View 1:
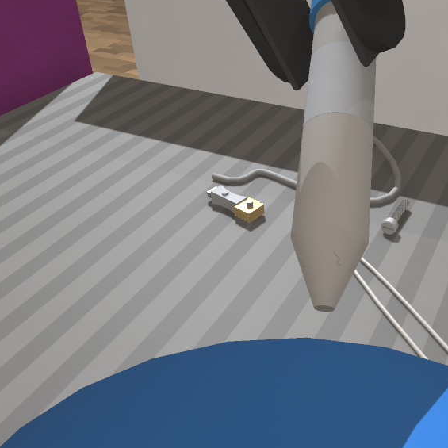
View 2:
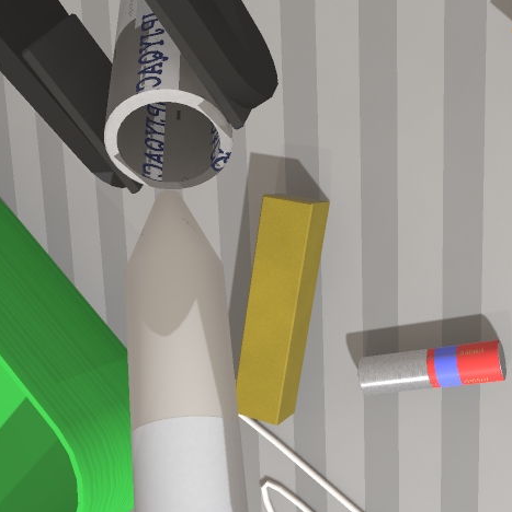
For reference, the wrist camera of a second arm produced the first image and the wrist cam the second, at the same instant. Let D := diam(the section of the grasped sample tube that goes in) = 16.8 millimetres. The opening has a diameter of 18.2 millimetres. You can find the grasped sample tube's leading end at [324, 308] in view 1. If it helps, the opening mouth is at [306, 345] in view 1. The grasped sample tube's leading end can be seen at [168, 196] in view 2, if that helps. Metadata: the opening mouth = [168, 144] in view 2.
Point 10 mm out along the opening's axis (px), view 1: [307, 292]
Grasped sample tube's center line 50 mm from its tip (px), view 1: [339, 111]
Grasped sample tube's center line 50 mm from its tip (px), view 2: [189, 476]
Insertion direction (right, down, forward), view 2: [-0.01, -0.83, 0.56]
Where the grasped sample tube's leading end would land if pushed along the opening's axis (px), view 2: [170, 167]
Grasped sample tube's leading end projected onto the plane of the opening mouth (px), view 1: [323, 346]
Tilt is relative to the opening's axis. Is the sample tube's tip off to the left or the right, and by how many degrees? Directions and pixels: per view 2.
The left, 6°
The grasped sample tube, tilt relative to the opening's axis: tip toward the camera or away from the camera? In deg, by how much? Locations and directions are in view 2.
Toward, 11°
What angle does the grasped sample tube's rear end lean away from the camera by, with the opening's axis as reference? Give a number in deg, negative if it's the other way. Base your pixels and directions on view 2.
11
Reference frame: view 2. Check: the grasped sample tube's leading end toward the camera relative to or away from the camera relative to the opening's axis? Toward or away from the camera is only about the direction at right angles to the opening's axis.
Away
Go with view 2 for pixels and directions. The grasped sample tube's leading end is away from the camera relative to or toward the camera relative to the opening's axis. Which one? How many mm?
Away, 5 mm
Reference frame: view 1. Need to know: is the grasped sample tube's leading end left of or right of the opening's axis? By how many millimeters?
Right, 3 mm
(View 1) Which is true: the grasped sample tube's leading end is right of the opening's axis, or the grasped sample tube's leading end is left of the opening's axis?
Right
